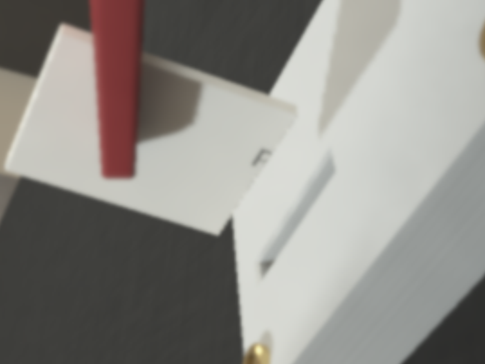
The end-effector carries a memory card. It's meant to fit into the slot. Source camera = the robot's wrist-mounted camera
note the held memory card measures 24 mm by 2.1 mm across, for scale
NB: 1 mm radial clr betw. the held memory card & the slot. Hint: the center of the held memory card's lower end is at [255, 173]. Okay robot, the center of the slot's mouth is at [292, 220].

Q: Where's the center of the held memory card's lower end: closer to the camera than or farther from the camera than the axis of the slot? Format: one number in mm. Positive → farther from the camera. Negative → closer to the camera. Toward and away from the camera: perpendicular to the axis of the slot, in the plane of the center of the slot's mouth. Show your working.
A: Leading end at [255, 173], slot at [292, 220]
Gap along the axis ≈ 12.1 mm
Pushed straight in, it lands at [335, 195]
Its miss has a component of 36.3 px closer to the camera
Scale that way ≈ 2.77 px/mm
Offset = 36.3 / 2.77 = 13.1 mm
So: -13.1
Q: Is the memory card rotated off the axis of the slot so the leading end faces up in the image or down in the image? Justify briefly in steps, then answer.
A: Leading end at [255, 173]
30 mm back along its center line: [46, 105]
If it were straight, that would be at [42, 117]
The difference has a component of 12.4 px up in the image
At about 7.73 px/mm, that's 12.4 / 7.73 = 1.6 mm
Its tail end leans asin(1.6 / 30) = 3° that way, so its leading end points down in the image
So: Down
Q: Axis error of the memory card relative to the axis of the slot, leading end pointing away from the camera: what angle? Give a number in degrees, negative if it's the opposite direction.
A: 1
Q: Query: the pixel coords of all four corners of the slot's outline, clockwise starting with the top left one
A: [329, 151], [333, 171], [258, 281], [256, 261]
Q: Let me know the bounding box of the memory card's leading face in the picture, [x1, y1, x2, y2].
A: [218, 105, 298, 235]
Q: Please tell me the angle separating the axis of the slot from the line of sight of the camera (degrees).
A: 68
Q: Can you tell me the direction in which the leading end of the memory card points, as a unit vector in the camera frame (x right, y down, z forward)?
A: [0.93, 0.30, 0.22]
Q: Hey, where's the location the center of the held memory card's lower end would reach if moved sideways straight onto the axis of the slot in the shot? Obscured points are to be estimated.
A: [218, 201]
